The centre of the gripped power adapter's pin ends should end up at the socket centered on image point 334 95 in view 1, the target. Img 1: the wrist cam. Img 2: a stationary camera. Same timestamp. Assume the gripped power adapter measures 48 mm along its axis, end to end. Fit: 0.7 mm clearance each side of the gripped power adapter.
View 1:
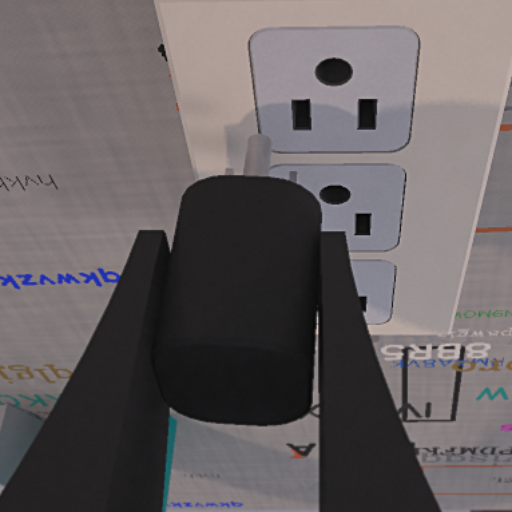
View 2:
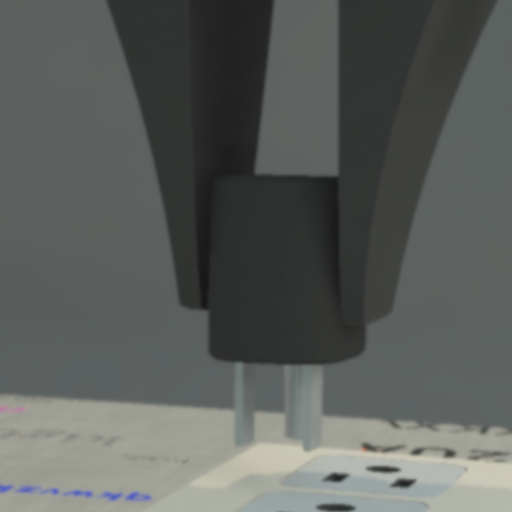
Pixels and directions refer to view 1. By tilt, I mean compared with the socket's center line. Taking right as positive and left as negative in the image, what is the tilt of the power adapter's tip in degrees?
2°
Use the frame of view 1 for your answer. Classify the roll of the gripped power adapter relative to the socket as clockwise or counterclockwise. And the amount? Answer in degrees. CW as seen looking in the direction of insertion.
Clockwise, 2°
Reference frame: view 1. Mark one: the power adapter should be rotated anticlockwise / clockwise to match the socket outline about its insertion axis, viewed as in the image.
anticlockwise
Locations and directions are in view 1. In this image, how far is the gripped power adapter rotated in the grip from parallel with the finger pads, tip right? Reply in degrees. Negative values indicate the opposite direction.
3
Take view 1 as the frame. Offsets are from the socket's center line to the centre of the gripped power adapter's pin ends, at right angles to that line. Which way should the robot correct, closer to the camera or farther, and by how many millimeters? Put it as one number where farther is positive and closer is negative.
-12 mm
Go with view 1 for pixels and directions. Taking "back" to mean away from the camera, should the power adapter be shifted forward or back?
forward
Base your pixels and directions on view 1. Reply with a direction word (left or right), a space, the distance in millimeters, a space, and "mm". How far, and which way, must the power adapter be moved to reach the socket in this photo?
right 13 mm
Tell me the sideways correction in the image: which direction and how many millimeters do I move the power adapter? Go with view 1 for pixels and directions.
Right, 13 mm
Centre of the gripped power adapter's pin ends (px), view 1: [261, 161]
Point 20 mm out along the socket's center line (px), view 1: [333, 177]
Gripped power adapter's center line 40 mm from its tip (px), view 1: [239, 342]
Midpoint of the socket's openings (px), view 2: [376, 475]
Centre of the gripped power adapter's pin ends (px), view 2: [287, 443]
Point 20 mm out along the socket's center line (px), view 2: [380, 368]
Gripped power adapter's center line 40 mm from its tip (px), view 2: [290, 222]
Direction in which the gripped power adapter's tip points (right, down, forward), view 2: [-0.02, 0.99, 0.10]
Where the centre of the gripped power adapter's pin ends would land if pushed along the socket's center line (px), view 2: [285, 479]
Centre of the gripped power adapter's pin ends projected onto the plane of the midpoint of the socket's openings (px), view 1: [263, 136]
